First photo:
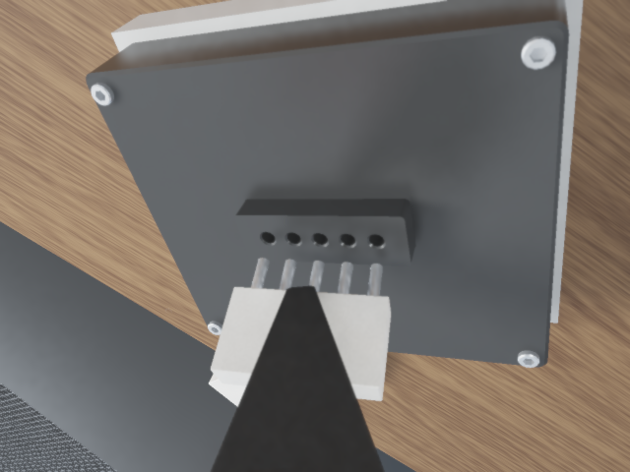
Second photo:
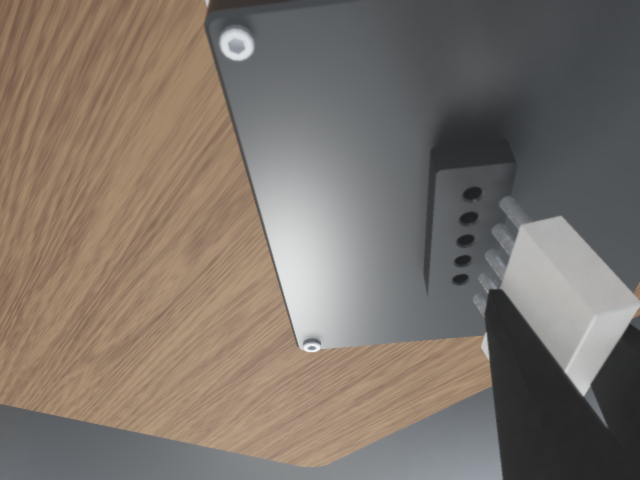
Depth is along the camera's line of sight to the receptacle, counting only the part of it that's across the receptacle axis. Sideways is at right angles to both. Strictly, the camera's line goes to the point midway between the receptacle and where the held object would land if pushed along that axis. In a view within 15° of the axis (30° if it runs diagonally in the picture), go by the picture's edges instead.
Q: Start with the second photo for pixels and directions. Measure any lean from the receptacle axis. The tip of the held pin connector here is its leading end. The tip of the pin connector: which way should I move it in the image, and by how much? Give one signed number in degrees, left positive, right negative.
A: -16°
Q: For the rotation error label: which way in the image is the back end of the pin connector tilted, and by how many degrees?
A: Right, 16°
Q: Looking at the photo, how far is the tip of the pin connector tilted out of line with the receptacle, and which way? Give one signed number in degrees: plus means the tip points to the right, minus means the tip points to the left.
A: -16°
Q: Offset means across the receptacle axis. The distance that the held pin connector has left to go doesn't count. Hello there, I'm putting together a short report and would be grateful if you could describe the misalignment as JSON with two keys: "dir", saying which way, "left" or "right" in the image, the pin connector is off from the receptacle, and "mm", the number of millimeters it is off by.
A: {"dir": "right", "mm": 4.7}
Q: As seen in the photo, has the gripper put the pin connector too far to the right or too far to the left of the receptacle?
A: It has put it too far to the right.
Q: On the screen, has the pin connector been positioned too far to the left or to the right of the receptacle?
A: It has been positioned too far to the right.
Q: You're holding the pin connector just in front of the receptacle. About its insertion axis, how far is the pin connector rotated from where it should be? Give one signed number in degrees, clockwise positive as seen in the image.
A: +6°
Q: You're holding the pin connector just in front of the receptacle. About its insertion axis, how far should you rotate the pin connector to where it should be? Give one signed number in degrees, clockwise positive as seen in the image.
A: -6°
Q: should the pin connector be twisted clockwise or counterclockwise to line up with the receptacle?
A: counterclockwise
